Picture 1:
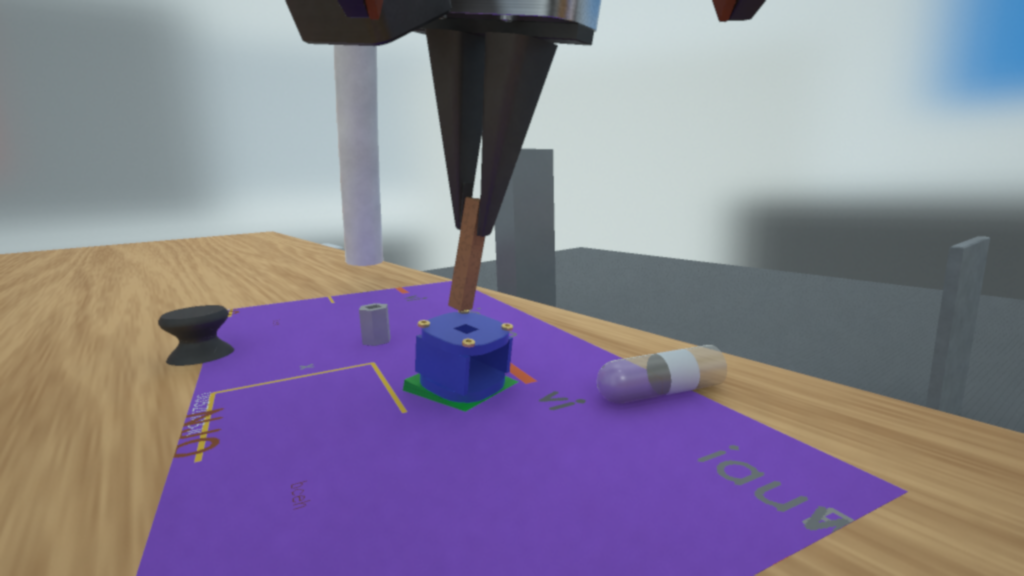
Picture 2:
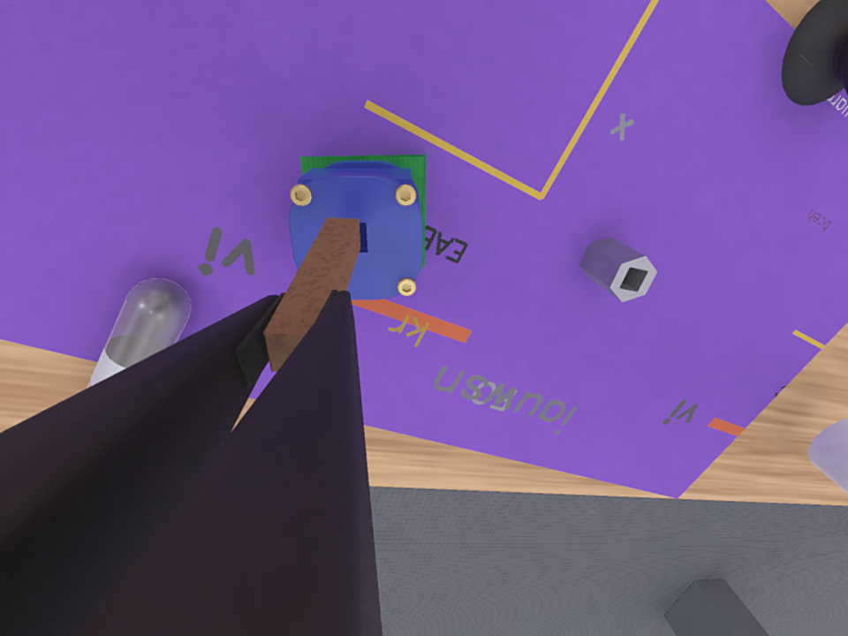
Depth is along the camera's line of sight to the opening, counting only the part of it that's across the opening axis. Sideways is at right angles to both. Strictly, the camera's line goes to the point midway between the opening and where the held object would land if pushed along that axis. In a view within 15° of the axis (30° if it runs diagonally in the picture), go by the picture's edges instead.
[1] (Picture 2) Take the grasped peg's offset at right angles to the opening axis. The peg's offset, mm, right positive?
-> -2.6 mm
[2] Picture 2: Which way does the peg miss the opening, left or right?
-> left
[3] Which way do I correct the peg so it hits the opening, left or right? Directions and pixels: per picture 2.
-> right
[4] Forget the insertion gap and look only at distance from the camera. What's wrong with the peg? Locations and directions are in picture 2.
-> Too close to the camera.
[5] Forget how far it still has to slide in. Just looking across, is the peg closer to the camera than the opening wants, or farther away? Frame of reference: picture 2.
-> closer
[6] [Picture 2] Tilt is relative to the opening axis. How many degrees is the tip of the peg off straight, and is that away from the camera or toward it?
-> 7°, toward the camera
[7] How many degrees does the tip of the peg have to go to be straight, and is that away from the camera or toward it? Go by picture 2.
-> 7°, away from the camera
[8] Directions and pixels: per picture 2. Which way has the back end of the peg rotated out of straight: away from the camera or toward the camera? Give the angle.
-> Away from the camera, 7°
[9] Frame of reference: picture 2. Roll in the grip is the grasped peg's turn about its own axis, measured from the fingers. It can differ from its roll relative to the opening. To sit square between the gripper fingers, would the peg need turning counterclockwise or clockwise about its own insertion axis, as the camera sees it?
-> Counterclockwise
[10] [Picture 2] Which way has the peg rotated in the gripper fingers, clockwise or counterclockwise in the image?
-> Clockwise
